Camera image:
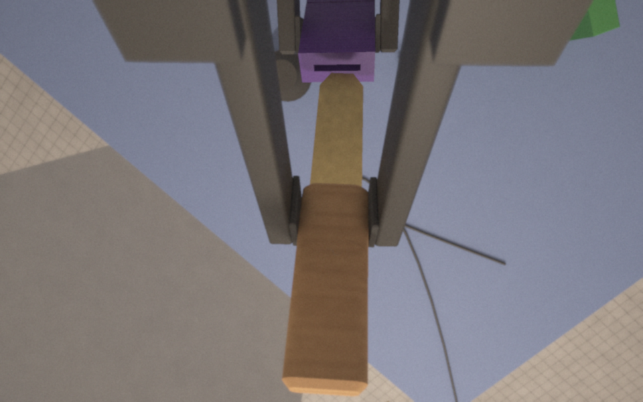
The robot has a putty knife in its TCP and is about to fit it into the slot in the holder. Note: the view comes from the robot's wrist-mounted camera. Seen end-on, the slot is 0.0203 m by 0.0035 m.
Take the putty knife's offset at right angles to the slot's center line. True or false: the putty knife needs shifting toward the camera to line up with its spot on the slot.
False

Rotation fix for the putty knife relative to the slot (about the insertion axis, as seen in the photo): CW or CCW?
CCW

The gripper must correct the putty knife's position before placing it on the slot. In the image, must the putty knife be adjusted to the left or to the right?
To the left
